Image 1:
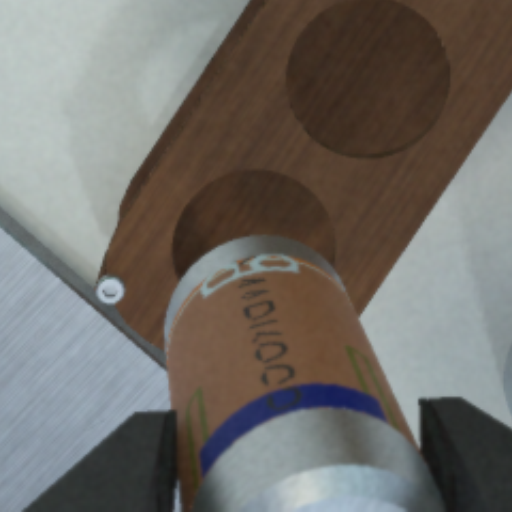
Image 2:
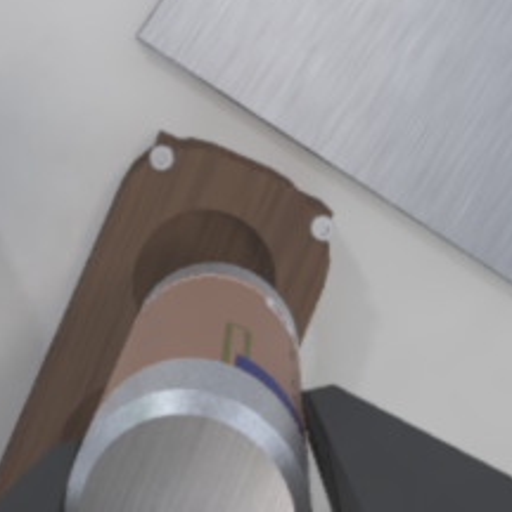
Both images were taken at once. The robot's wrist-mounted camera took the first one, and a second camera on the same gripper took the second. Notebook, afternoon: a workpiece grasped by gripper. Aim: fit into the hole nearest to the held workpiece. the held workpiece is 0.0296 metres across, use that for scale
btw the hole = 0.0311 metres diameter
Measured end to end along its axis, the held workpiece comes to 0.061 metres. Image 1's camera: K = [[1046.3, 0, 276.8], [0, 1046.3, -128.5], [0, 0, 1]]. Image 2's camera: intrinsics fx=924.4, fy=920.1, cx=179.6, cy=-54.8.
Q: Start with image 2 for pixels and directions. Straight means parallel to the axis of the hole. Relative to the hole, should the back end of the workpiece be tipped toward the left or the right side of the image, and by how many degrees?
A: Toward the right side, 6.7 degrees
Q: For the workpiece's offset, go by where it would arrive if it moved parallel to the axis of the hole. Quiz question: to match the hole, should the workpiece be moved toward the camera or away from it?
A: Toward it
